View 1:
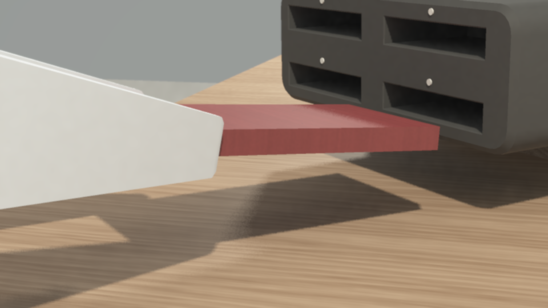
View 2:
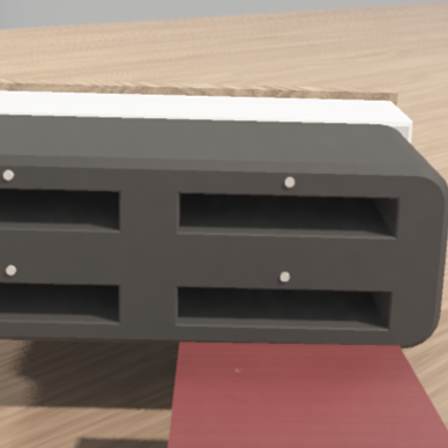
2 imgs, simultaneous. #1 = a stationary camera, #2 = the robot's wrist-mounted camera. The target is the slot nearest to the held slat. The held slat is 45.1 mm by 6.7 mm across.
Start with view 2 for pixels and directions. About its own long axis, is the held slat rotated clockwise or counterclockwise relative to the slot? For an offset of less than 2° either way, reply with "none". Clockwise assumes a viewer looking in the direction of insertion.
none
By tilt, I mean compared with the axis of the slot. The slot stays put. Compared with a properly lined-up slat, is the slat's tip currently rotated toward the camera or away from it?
The tip is rotated 6° away from the camera.
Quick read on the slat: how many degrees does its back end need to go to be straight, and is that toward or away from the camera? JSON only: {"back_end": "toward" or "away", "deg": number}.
{"back_end": "away", "deg": 6}
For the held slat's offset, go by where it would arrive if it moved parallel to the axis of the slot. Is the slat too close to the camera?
No.
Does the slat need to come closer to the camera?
Yes.
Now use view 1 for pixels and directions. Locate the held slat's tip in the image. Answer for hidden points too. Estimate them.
(391,125)
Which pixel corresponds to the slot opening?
(429,106)
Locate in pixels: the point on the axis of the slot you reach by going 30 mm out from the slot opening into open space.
(349,117)
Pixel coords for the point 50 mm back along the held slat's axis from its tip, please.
(246,127)
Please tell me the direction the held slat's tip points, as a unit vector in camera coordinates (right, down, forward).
[0.86, -0.03, 0.50]
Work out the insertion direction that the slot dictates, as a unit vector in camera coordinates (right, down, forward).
[0.86, -0.13, 0.49]
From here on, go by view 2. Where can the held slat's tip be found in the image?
(288,359)
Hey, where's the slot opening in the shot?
(283,308)
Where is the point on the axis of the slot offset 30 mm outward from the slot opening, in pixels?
(296,377)
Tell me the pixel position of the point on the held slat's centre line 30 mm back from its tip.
(303,426)
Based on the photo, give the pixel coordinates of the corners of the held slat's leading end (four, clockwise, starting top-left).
(179,341), (399,345), (397,376), (179,373)
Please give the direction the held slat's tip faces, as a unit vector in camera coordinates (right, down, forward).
[0.01, -0.12, 0.99]
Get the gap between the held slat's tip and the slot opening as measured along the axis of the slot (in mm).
15 mm
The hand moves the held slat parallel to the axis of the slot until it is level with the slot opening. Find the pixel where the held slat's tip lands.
(282,326)
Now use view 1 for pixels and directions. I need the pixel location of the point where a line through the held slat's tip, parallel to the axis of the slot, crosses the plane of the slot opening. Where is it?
(429,120)
